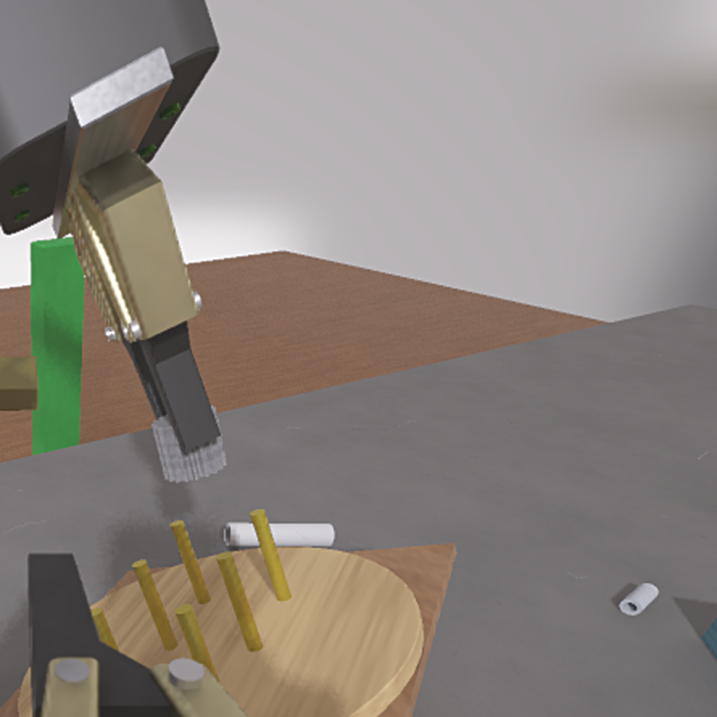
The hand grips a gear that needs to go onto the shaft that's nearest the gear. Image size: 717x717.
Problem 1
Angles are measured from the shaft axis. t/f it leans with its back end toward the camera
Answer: true
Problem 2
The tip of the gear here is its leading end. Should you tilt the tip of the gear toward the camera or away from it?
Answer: toward
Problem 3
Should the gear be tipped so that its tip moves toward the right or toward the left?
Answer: Its tip should move toward the right.
